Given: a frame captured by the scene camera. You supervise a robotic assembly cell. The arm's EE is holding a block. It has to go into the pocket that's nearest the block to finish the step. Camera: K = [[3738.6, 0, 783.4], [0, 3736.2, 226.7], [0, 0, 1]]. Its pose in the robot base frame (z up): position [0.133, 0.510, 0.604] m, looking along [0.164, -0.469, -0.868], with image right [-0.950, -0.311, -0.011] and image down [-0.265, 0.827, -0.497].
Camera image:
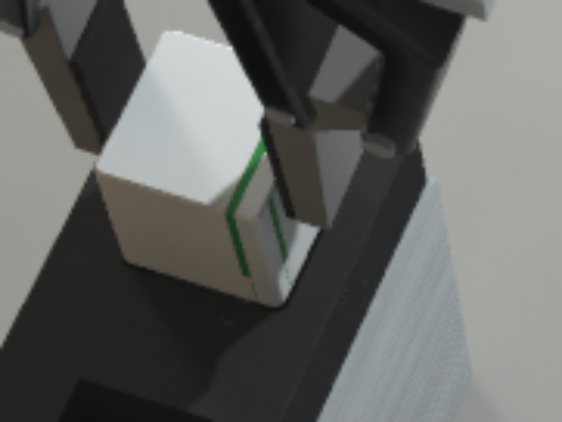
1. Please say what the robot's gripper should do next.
It's lined up and straight, so push it straight in.
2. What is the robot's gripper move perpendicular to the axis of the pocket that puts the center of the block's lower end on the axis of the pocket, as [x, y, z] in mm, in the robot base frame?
[-0.1, 0.1, 0.0]
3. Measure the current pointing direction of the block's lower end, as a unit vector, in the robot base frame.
[0.00, 0.00, -1.00]
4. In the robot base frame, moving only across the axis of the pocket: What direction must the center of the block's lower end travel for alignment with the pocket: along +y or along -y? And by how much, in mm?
0.1 mm +y
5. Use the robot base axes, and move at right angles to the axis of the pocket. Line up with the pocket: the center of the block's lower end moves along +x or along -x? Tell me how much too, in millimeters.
0.1 mm -x
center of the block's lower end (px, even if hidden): (235, 213)
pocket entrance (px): (235, 214)
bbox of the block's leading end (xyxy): [124, 123, 345, 307]
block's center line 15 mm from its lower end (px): (221, 165)
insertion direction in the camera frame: [0.01, 0.50, 0.87]
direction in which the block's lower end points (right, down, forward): [0.01, 0.50, 0.87]
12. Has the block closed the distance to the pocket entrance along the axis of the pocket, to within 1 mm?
yes
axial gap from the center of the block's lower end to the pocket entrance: 0.2 mm
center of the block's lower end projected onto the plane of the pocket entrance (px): (235, 214)
